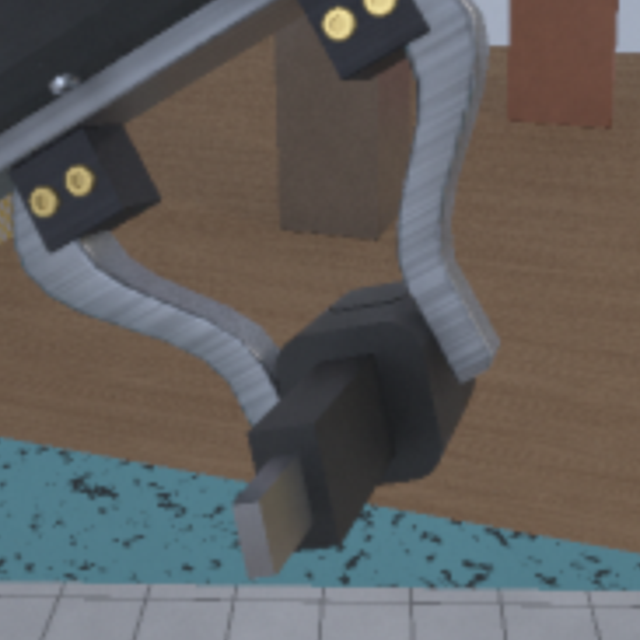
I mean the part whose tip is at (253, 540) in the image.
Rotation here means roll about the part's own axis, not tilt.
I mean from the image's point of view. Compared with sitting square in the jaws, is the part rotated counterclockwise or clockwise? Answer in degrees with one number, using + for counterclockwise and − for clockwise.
-17.5
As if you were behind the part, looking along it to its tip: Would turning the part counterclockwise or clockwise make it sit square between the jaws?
Clockwise
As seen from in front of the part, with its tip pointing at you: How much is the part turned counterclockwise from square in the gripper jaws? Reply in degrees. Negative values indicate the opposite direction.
-17.5
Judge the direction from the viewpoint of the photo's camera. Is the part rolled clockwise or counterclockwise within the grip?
Clockwise
